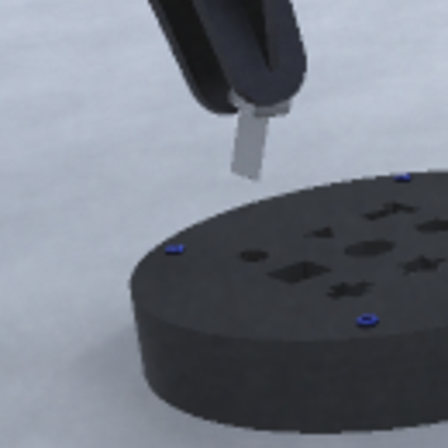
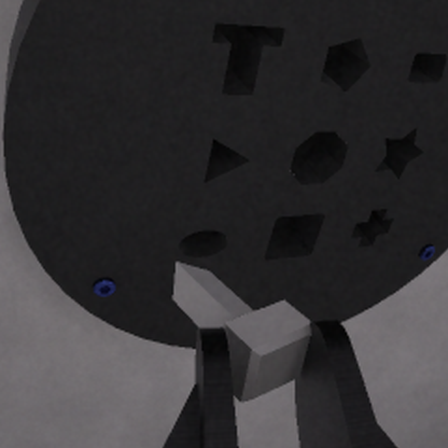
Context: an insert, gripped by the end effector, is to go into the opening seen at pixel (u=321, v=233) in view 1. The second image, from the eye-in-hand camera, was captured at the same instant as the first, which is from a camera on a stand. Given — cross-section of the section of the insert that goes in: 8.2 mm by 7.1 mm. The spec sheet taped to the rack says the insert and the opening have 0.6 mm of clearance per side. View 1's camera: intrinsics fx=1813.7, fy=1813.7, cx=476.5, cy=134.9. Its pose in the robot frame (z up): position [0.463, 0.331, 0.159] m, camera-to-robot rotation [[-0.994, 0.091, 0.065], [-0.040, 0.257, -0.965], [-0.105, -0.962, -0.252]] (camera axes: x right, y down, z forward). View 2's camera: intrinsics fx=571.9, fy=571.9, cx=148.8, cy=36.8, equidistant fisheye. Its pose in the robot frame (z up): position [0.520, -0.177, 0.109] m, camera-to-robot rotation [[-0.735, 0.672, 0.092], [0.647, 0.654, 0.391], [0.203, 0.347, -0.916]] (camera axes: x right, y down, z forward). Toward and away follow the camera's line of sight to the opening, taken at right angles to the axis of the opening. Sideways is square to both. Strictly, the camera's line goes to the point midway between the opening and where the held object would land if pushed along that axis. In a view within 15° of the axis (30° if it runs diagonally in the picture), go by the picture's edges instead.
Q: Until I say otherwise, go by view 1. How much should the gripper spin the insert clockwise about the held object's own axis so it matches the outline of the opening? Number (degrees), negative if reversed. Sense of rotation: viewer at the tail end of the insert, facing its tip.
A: 2

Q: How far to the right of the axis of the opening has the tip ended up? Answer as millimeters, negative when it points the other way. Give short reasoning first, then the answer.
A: Tip at (248, 174), opening at (321, 233)
Gap along the axis ≈ 17.5 mm
Pushed straight in, it lands at (258, 239)
Its miss has a component of 63.4 px to the left
Scale that way ≈ 3.92 px/mm
Offset = 63.4 / 3.92 = 16.2 mm
So: -16.2

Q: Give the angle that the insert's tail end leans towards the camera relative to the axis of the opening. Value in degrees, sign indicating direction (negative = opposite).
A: 9

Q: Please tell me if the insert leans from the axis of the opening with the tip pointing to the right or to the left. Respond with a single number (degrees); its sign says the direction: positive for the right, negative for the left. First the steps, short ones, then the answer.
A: Tip at (248, 174)
10 mm back along its center line: (254, 138)
If it were straight, that would be at (243, 136)
The difference has a component of 10.7 px to the right
At about 3.99 px/mm, that's 10.7 / 3.99 = 2.7 mm
Its tail end leans asin(2.7 / 10) = 16° that way, so its tip points to the left
So: -16
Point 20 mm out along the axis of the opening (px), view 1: (311, 158)
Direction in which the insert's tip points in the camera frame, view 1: [-0.18, 0.92, 0.35]
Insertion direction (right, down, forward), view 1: [0.10, 0.96, 0.25]
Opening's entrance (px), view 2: (222, 161)
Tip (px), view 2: (185, 277)
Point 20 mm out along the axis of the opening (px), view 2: (260, 225)
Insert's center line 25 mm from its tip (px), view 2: (275, 362)
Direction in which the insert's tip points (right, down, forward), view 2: [-0.47, -0.20, 0.86]
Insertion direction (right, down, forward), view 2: [-0.20, -0.35, 0.92]
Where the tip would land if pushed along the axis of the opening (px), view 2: (163, 216)
